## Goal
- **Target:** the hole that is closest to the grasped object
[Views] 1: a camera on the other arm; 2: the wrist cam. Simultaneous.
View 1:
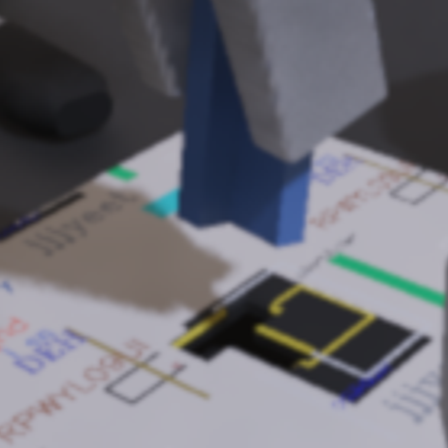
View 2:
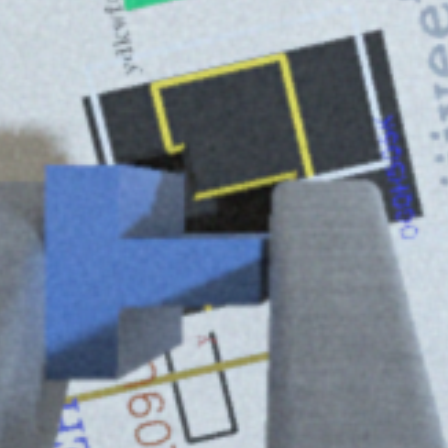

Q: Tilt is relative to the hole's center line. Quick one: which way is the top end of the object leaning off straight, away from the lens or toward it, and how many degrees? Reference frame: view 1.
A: Away from the lens, 10°
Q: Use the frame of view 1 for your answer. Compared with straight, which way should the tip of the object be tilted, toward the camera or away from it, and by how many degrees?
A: Away from the camera, 10°
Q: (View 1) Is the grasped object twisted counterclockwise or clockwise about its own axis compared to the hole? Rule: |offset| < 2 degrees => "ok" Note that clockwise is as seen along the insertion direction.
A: clockwise
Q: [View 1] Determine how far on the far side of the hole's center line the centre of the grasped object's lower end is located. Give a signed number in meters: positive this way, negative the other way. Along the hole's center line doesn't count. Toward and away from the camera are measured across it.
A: +0.0001
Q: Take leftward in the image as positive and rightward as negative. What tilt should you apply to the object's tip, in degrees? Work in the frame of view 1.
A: -6°
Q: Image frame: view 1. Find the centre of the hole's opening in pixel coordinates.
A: (254, 337)
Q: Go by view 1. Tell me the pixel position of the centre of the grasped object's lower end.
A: (254, 226)
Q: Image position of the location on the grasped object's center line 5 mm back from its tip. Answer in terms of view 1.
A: (258, 184)
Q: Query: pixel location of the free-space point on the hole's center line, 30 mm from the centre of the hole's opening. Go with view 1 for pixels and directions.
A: (252, 106)
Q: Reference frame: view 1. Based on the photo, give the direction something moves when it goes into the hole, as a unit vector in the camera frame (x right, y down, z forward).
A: [-0.01, 0.86, 0.50]
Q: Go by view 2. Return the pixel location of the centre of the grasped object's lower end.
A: (209, 259)
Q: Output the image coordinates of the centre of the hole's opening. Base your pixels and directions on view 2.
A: (218, 222)
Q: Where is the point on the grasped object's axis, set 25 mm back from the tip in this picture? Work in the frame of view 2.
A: (155, 271)
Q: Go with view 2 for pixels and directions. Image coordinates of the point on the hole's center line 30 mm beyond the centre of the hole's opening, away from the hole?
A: (198, 311)
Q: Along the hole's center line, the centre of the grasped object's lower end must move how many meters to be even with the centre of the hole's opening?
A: 0.0150 m
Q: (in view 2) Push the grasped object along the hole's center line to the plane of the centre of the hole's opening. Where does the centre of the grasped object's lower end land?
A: (218, 220)
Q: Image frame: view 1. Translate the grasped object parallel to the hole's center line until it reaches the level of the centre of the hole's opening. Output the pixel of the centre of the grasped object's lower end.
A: (255, 337)
